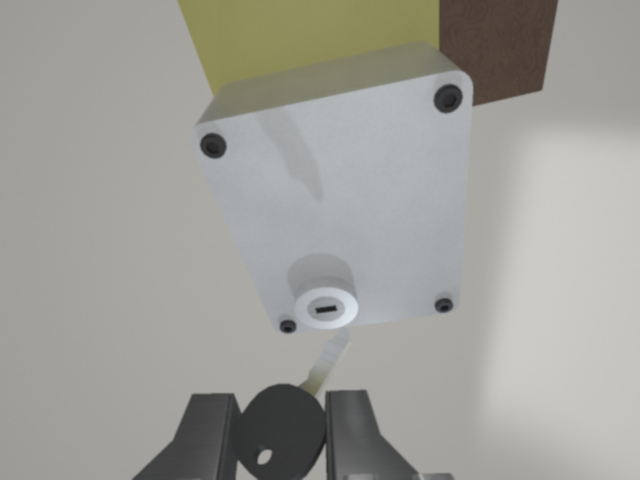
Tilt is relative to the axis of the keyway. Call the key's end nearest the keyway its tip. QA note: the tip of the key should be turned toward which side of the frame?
Left
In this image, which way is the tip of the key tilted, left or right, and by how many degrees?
Right, 33 degrees
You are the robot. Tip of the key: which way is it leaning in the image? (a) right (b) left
a
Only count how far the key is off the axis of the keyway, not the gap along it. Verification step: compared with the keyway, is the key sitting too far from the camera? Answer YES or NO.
NO
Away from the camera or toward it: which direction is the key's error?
Toward the camera.
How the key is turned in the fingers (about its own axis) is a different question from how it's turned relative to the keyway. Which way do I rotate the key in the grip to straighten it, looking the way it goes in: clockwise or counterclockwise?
clockwise
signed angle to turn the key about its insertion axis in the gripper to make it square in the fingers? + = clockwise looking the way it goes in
+11°
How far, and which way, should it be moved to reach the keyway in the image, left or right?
5.6 mm left
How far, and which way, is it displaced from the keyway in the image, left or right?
5.6 mm right
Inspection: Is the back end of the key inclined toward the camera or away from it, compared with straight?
The back end is inclined 6° away from the camera.
